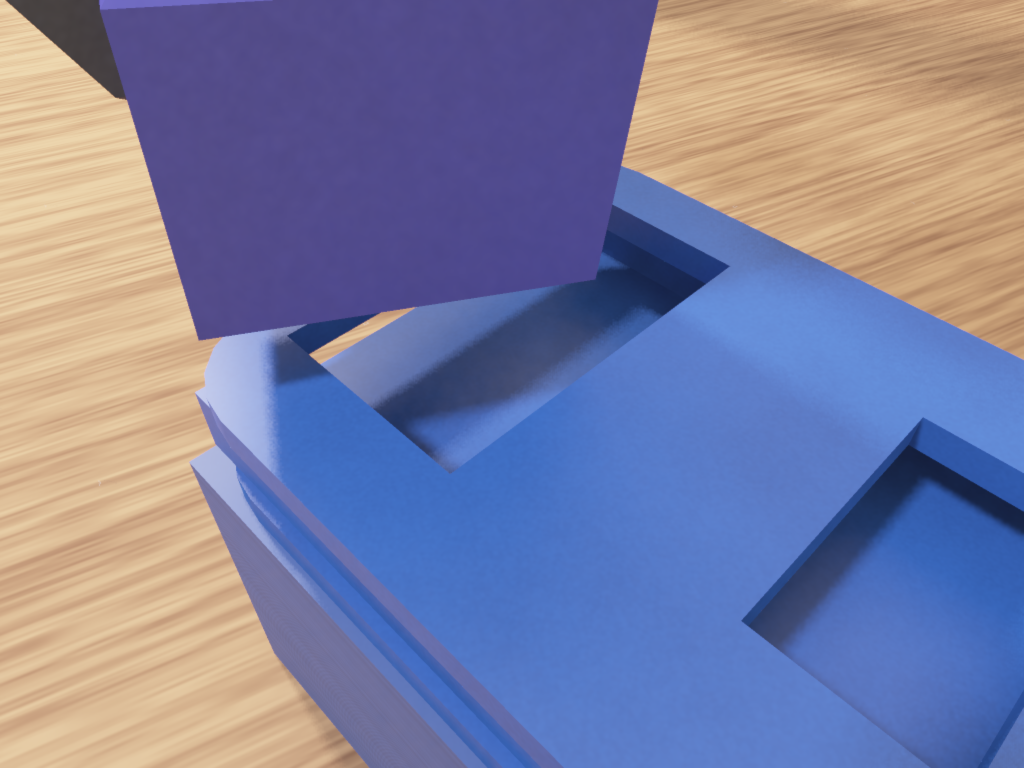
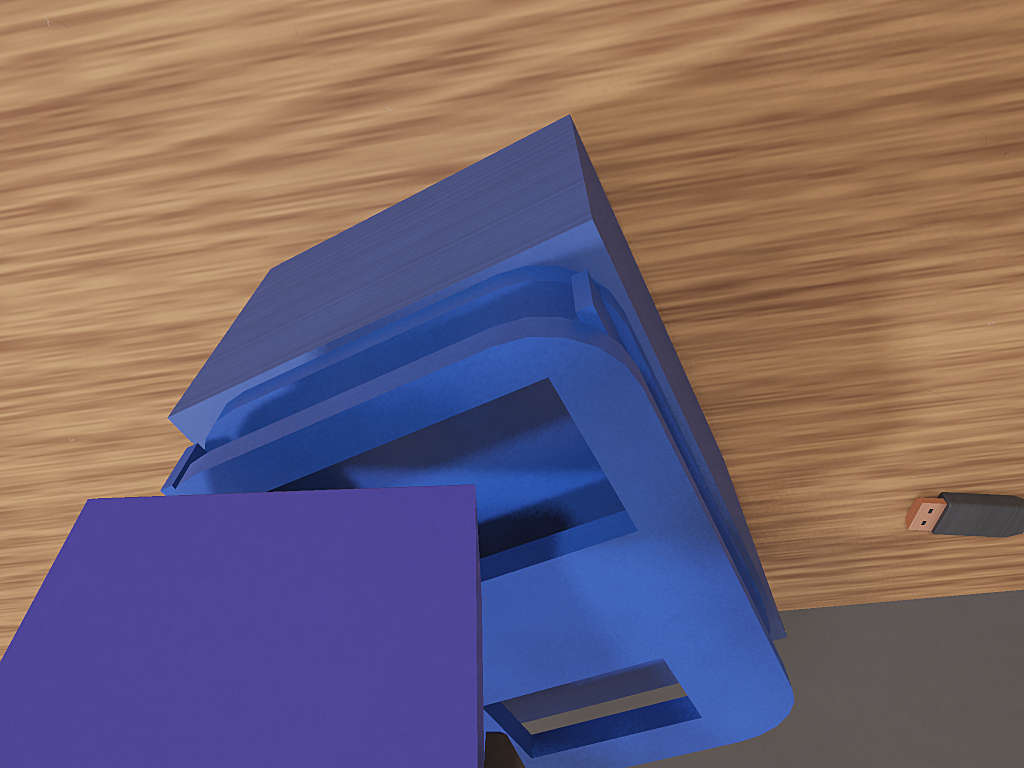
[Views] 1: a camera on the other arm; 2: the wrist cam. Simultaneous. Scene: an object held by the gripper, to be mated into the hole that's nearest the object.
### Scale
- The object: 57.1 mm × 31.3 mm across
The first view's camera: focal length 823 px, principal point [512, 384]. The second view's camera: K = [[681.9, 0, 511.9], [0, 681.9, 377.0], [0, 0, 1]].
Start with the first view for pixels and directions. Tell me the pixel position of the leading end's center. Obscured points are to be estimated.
[386, 240]
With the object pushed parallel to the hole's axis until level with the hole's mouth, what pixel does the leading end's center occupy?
[394, 302]
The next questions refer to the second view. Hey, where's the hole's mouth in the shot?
[434, 519]
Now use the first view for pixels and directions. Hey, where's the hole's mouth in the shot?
[518, 299]
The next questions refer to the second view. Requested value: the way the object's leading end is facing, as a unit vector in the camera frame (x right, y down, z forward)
[-0.05, -0.65, 0.76]
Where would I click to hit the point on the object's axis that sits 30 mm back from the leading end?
[263, 743]
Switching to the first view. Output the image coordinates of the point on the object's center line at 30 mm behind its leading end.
[380, 57]
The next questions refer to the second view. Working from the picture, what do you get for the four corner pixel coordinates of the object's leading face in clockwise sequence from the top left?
[96, 498], [471, 484], [477, 593], [163, 606]
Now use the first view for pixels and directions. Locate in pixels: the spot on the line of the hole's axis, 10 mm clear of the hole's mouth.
[519, 249]
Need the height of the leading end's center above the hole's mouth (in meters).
0.0123 m
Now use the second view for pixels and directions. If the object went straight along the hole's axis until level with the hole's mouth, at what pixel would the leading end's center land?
[323, 496]
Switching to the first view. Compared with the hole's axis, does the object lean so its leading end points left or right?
Left
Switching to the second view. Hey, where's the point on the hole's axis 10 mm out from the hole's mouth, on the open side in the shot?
[428, 562]
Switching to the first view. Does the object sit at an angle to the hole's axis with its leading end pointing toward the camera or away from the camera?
Away
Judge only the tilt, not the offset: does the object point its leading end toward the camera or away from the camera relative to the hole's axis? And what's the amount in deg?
Away, 5 degrees
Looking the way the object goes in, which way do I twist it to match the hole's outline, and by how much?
Counterclockwise, 27°
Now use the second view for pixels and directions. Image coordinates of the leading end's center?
[305, 550]
